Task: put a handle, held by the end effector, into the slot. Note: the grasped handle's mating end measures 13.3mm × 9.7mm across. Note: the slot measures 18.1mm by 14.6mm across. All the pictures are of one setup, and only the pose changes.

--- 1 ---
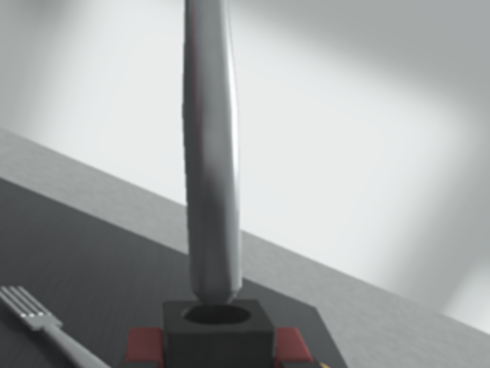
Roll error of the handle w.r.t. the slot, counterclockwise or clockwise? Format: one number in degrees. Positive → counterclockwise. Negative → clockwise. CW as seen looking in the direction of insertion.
0
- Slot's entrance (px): (216,314)
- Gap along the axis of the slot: 3 mm

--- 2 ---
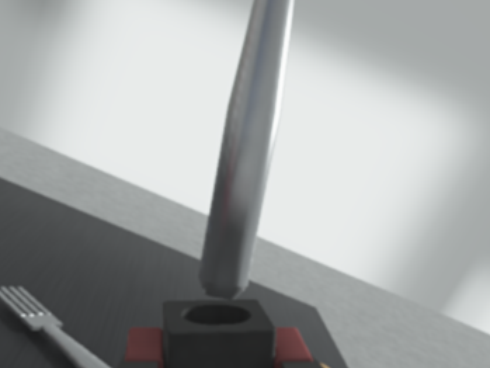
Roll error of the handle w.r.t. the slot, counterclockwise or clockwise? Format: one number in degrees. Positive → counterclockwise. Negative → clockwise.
-3
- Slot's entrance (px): (216,314)
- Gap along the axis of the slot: 4 mm

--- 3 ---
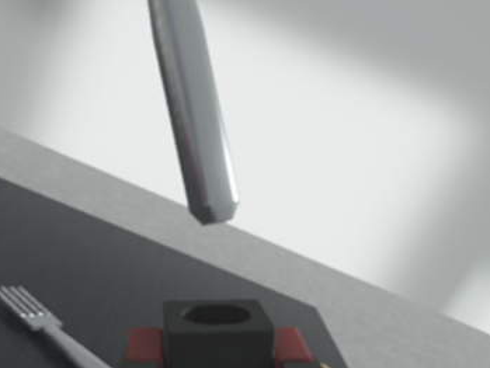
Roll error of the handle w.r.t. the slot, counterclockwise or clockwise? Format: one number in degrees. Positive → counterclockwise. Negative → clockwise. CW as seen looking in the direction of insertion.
+19
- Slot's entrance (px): (216,314)
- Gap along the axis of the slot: 24 mm

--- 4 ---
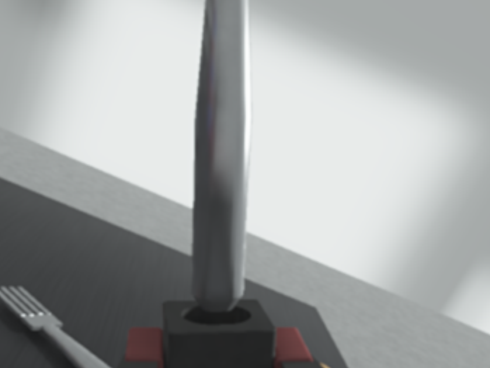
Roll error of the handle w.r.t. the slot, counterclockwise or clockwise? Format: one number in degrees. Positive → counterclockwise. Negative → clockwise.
0
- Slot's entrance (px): (216,314)
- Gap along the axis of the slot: 2 mm

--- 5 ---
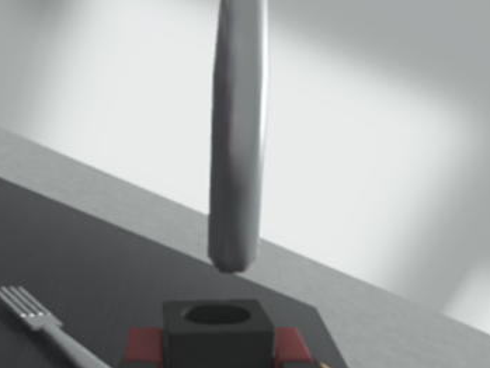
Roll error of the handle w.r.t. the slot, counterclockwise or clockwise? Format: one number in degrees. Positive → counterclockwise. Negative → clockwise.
+4
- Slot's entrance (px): (216,314)
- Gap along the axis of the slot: 11 mm

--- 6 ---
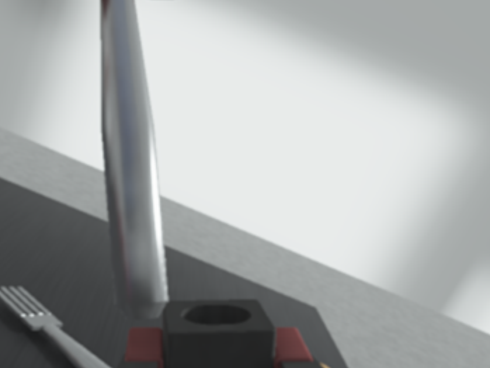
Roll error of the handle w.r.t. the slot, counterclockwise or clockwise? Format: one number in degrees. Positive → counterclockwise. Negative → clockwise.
+3
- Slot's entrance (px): (216,314)
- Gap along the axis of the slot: 1 mm

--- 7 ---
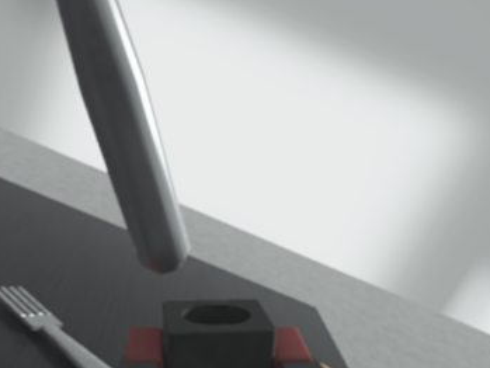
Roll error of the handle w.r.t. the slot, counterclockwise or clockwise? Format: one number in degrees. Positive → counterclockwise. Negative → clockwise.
0
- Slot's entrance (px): (216,314)
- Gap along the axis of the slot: 13 mm

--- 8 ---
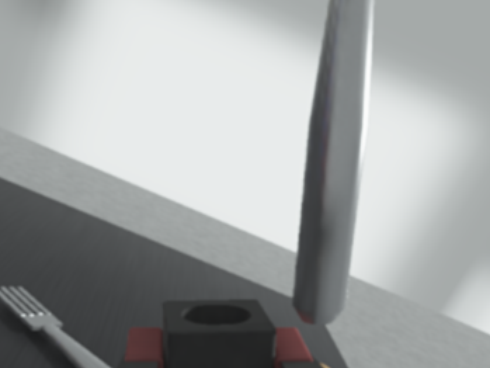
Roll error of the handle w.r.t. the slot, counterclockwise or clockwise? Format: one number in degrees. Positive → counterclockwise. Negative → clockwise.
+2
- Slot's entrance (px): (216,314)
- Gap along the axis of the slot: 0 mm
